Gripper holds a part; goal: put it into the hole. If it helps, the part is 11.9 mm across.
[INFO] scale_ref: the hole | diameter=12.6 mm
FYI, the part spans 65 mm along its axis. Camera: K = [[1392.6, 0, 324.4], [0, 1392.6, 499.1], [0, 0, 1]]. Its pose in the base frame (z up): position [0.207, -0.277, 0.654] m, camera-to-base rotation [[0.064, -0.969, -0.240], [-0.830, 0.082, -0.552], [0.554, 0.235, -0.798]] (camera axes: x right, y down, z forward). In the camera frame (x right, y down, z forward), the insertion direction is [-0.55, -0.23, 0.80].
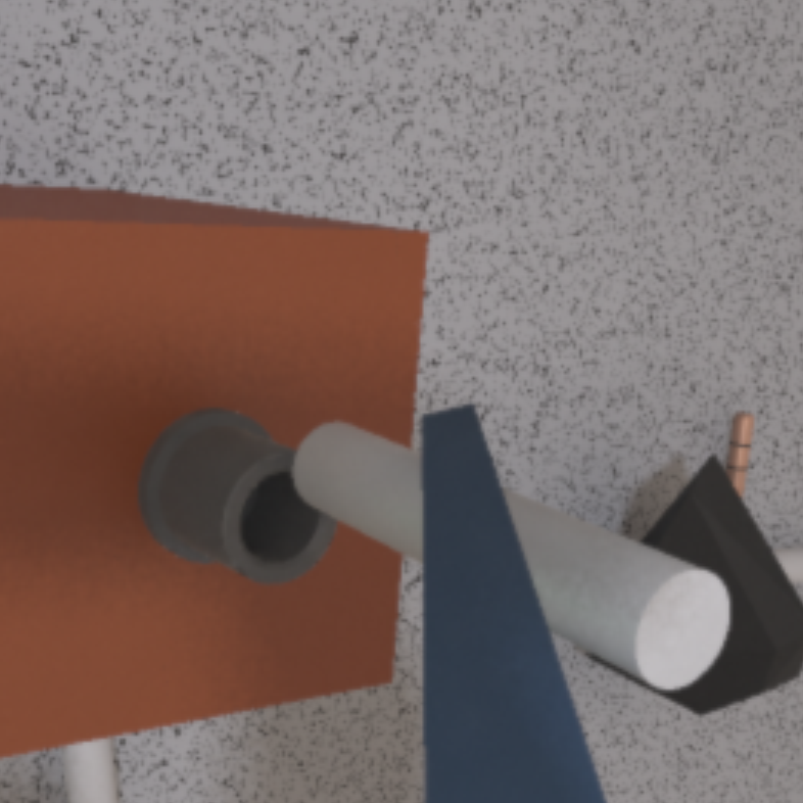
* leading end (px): (332, 465)
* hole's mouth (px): (283, 519)
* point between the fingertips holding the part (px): (471, 504)
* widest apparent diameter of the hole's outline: 94 px
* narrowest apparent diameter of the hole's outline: 76 px
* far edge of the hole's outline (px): (318, 533)
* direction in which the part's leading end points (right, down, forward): [-0.50, -0.26, 0.82]
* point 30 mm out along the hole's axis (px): (421, 583)
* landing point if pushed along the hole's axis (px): (319, 460)
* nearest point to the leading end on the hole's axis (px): (296, 525)
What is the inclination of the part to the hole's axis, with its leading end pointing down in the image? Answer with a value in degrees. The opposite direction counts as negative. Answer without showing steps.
-2
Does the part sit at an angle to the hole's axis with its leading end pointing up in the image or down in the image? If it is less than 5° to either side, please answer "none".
none
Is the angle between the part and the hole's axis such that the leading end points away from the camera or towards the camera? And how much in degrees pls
3° away
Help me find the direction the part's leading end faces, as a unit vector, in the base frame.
[0.02, -0.06, -1.00]
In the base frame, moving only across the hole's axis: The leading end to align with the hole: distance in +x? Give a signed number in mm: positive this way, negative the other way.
-7.6
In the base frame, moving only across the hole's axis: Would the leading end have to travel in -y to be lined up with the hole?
no
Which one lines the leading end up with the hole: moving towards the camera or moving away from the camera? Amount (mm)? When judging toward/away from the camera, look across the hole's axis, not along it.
1.6 mm towards
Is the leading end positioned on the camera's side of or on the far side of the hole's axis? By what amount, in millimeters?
1.6 mm to the far side
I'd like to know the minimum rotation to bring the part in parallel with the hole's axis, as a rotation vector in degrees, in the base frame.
[3, 1, 0]
